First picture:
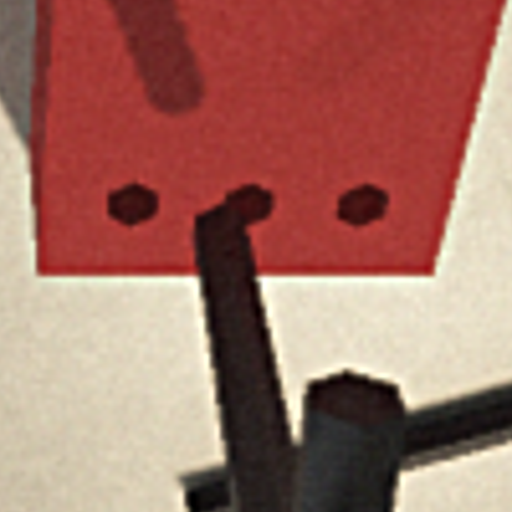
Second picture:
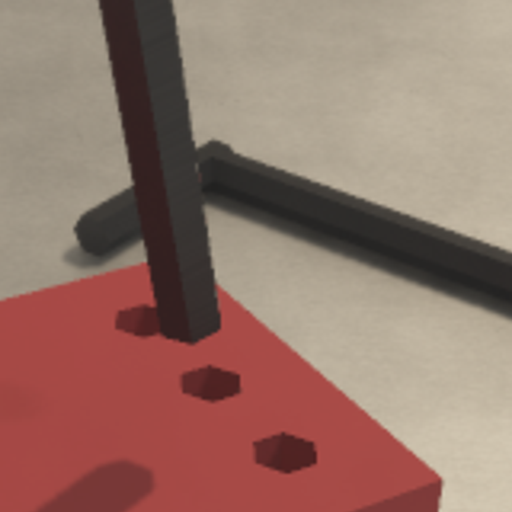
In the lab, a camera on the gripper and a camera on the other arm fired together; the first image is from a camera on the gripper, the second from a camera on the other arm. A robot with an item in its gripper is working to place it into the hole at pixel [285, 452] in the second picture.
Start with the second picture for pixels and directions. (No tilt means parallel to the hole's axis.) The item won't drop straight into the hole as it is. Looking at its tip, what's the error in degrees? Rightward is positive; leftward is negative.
+8°
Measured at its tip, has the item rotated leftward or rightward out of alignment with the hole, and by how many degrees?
Rightward, 8°
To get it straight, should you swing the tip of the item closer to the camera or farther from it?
closer
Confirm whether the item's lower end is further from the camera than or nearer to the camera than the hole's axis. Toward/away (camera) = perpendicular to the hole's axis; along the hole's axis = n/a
further
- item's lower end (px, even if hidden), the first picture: (218, 228)
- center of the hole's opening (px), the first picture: (132, 204)
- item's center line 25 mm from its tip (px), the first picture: (238, 335)
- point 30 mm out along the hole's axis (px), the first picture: (158, 375)
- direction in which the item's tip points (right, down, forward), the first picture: [0.01, -0.45, 0.89]
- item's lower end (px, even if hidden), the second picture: (191, 324)
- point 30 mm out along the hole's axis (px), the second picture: (306, 185)
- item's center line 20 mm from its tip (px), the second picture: (163, 160)
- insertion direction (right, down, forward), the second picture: [-0.05, 0.79, 0.61]
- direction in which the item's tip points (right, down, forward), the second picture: [0.11, 0.66, 0.74]
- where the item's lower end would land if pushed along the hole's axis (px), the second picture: (187, 429)
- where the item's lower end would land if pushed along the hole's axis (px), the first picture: (204, 162)
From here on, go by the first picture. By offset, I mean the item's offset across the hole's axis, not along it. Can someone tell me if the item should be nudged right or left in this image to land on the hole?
It should be nudged left.
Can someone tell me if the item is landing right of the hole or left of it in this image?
It's landing right of it.
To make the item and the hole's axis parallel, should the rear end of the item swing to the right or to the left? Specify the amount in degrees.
1° right
